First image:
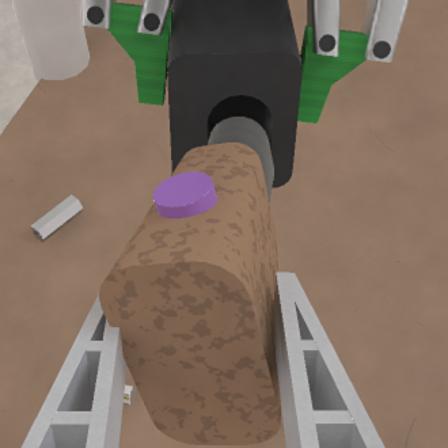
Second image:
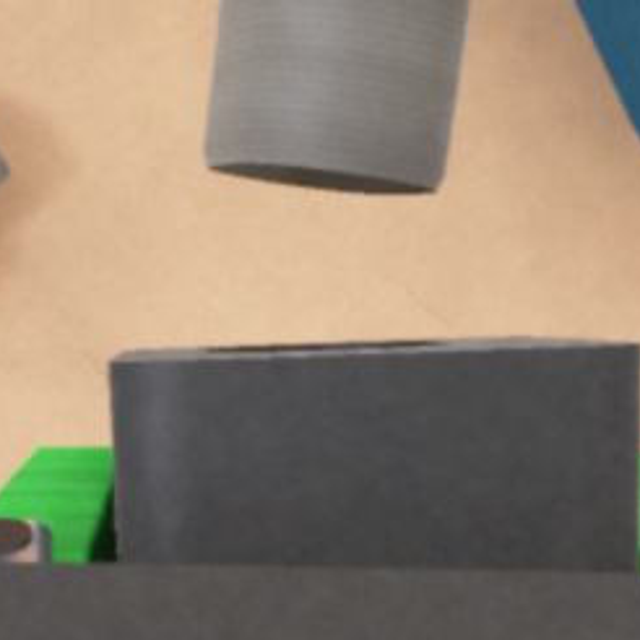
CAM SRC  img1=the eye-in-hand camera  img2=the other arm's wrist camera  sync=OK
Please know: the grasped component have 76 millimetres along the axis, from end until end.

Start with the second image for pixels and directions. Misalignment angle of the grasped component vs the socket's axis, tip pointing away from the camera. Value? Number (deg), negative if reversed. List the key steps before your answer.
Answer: If it were straight, the grasped component would be seen about 95° from end-on
It's seen about 94° from end-on
Its rear end leans 95 - 94 = 1° toward the camera, so its tip points away from the camera
Answer: 1
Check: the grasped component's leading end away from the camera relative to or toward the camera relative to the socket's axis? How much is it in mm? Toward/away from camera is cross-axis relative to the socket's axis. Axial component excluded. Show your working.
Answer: The second image: tip at [317, 180], socket at [323, 346]
The first image: tip at [242, 155], socket at [239, 138]
Let g be the gap along the axis, d the offset away from the second image's camera, and s the offset to the right in the second image
s ≈ -0.1 mm
In the second image it looks 12.3 mm out along the axis: 1.0 g + 0.02 d = 12.3
In the first image it looks 4.5 mm out along the axis: 0.53 g + 0.83 d - 0.16 s = 4.5
Solving: g = 12.3 mm, d = -2.5 mm
Answer: toward, 2.5 mm
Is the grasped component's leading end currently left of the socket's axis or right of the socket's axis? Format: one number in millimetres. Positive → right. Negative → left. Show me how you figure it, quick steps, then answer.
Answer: Tip at [317, 180], socket at [323, 346]
Gap along the axis ≈ 12.4 mm
Pushed straight in, it lands at [322, 347]
Its miss has a component of 0.7 px left
Scale that way ≈ 12.9 px/mm
Offset = 0.7 / 12.9 = 0.1 mm
Answer: -0.1
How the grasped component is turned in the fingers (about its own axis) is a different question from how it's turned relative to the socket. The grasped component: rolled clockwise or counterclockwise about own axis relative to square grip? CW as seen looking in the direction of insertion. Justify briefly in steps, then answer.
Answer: Across its tip, its midline runs from [221, 165] to [410, 194]
Square in the fingers, that would run from [218, 166] to [415, 194]
So it's rolled about 13° counterclockwise
Answer: counterclockwise
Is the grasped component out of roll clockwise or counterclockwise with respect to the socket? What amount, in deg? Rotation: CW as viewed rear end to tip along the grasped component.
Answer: counterclockwise, 13°
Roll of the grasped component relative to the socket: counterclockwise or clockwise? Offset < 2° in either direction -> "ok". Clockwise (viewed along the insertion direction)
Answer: counterclockwise
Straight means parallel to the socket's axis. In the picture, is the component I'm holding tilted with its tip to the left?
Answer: Yes
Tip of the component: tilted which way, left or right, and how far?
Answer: 9° to the left
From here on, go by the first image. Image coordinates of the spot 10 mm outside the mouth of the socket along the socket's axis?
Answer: [240, 158]
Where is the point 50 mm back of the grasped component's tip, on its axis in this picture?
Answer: [215, 277]
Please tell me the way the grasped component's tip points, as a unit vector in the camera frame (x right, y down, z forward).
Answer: [0.17, -0.70, 0.70]
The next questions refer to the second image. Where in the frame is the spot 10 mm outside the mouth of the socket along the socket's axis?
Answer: [319, 214]
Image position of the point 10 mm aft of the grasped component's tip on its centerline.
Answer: [336, 40]
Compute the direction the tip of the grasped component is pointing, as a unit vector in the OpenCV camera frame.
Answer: [-0.13, 0.97, 0.22]
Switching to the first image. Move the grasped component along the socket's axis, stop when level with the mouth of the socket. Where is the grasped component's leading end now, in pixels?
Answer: [240, 130]
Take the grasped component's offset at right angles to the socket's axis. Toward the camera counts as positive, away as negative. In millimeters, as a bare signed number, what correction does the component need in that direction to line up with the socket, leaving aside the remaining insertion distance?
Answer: -2.4
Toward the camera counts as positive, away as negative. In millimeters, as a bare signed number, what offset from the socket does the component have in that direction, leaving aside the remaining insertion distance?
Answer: 2.4
